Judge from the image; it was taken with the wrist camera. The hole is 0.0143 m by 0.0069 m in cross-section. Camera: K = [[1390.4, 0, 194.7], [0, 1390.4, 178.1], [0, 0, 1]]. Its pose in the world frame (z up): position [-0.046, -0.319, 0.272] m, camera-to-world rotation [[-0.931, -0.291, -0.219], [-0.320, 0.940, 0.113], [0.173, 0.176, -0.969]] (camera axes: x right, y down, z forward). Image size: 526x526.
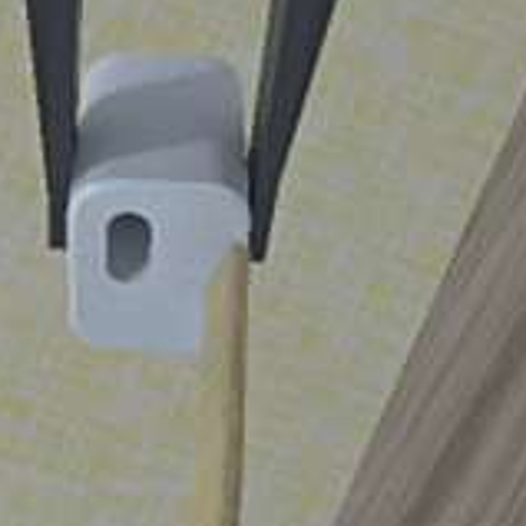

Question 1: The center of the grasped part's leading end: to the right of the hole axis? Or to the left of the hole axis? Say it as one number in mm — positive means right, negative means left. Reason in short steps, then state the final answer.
Leading end at [228, 256], hole at [128, 248]
Gap along the axis ≈ 1.5 mm
Pushed straight in, it lands at [227, 250]
Its miss has a component of 99.4 px right
Scale that way ≈ 6.53 px/mm
Offset = 99.4 / 6.53 = 15.2 mm
Answer: 15.2
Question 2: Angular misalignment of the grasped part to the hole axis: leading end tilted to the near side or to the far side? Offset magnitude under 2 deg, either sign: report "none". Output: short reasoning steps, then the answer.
Leading end at [228, 256]
50 mm back along its center line: [215, 478]
If it were straight, that would be at [235, 518]
The difference has a component of 37.0 px to the near side
At about 5.4 px/mm, that's 37.0 / 5.4 = 6.9 mm
Its tail end leans asin(6.9 / 50) = 8° that way, so its leading end points to the far side
Answer: far side
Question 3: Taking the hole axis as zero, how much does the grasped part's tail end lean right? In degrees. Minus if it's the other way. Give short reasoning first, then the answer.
Leading end at [228, 256]
50 mm back along its center line: [215, 478]
If it were straight, that would be at [235, 518]
The difference has a component of 21.3 px left
At about 8.18 px/mm, that's 21.3 / 8.18 = 2.6 mm
Its tail end leans asin(2.6 / 50) = 3° that way, so its leading end points right
Answer: -3
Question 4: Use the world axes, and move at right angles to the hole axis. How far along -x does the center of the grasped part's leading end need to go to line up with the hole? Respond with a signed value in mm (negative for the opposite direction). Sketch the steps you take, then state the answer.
Move right ≈ -15.2 mm, along [-0.94, -0.30, 0.16]
Move to the far side ≈ 0.0 mm, along [-0.35, 0.82, -0.45]
x: -15.2 × -0.94 + 0.0 × -0.35 = 14.3 mm
Answer: -14.3
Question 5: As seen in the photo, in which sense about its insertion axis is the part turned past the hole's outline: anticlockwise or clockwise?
clockwise
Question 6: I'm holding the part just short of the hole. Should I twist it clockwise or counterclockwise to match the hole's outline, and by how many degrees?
Counterclockwise, 24 degrees.
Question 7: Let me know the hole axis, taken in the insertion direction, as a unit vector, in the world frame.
[0.00, -0.48, -0.88]
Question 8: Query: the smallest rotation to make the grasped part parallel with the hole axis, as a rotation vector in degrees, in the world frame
[-6, -5, 3]
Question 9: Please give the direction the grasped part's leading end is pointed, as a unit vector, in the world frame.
[-0.10, -0.37, -0.92]
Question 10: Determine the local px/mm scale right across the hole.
6.5
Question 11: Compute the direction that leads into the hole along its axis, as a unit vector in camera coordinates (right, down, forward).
[0.00, -0.60, 0.80]
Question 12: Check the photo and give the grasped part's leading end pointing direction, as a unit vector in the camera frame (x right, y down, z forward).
[0.05, -0.49, 0.87]
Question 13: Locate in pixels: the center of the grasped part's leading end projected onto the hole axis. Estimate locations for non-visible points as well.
[128, 255]
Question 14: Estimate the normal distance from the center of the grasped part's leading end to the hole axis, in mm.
15.2
